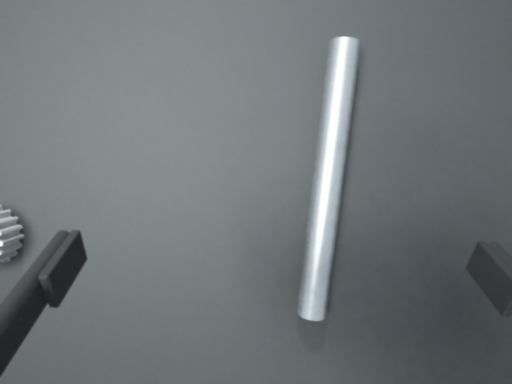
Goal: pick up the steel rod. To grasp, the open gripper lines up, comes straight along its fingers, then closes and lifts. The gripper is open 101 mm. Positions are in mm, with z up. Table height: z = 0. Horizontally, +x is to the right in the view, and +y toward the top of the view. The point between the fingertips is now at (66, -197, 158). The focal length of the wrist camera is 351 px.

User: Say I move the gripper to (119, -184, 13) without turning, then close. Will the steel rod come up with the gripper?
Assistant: Yes.

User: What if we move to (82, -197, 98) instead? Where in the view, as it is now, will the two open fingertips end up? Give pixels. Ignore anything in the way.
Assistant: (187, 209) and (419, 216)

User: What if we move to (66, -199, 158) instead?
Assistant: (85, 250) and (470, 260)
